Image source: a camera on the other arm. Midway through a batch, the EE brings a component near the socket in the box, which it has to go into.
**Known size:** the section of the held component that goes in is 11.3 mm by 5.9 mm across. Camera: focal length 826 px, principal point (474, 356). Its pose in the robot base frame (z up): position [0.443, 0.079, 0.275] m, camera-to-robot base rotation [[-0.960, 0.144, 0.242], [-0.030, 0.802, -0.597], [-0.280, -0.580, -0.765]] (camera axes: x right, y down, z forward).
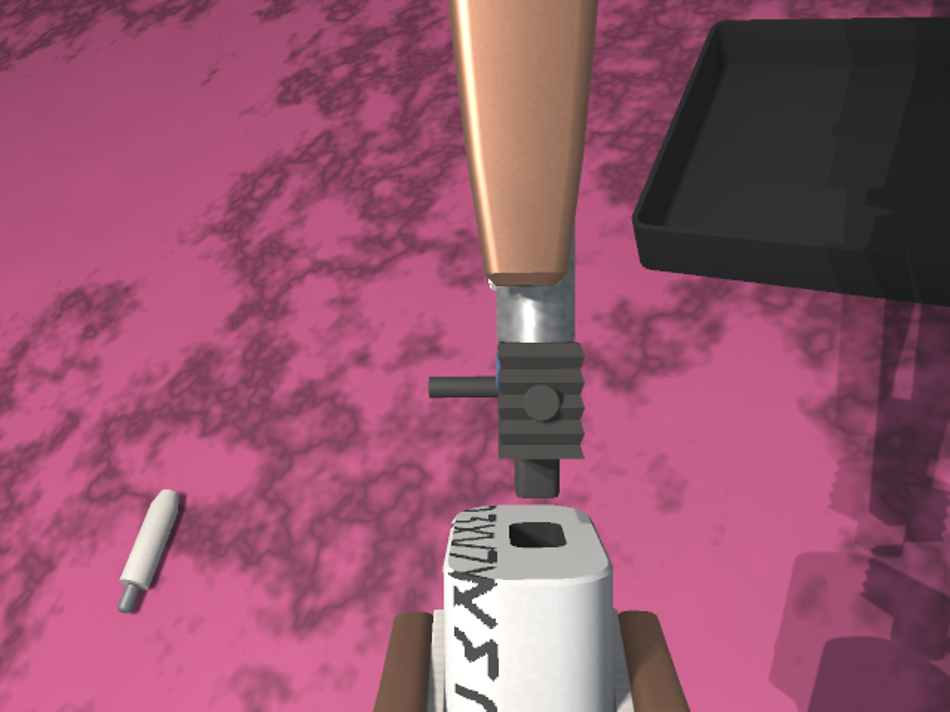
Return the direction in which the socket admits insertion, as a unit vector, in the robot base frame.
[0.14, 0.77, -0.63]

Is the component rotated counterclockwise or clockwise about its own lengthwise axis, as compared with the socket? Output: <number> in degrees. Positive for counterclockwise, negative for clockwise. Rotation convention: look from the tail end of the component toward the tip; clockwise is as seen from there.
0
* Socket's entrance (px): (536, 534)
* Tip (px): (535, 489)
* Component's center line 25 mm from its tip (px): (535, 310)

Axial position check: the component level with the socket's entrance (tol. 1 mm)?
No
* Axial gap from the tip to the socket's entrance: 6.2 mm
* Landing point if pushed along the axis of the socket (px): (536, 533)
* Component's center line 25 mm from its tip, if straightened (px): (533, 310)
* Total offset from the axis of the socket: 0.4 mm
